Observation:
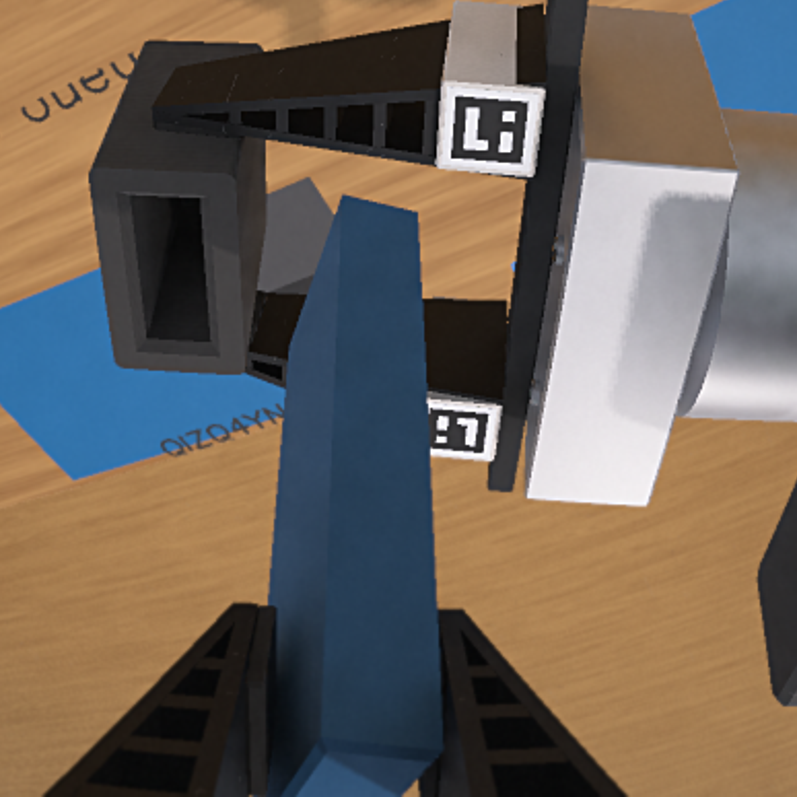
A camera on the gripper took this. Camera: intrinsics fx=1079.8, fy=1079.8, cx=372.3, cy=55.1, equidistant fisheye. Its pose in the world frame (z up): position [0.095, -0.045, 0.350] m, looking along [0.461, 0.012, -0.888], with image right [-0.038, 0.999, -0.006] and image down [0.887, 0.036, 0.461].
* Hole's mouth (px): [170, 278]
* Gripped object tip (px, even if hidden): [350, 279]
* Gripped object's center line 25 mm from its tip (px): [347, 391]
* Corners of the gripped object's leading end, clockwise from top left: [346, 196], [409, 211], [353, 352], [296, 340]
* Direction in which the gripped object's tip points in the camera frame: [0.00, -0.49, 0.87]
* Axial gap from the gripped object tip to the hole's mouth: 19 mm
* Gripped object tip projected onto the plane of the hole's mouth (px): [352, 213]
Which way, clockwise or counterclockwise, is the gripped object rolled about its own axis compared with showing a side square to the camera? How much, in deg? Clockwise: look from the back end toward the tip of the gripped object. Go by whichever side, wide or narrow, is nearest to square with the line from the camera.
14.4° clockwise
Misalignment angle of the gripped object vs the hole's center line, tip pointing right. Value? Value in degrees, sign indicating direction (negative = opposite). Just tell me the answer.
-0.6
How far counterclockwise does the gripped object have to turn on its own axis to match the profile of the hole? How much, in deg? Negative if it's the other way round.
14.6
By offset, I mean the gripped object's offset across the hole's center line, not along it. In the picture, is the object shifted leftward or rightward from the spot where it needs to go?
It's shifted rightward.
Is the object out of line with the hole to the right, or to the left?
right
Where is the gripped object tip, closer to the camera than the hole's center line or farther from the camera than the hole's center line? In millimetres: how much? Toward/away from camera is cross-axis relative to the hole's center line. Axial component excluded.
21 mm closer
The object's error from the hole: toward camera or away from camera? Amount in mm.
Toward camera, 21 mm.
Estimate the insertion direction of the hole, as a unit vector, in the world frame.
[0.01, 0.00, -1.00]
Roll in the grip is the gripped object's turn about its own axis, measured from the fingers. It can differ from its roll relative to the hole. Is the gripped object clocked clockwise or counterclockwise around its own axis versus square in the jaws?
Clockwise
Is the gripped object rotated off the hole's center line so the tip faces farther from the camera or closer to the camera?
Closer
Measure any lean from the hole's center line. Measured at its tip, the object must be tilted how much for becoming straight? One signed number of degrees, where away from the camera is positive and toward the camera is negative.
+2.0°
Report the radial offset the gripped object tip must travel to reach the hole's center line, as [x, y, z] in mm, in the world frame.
[16.9, -33.6, 0.1]
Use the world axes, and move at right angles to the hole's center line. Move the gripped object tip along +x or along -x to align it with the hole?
+x
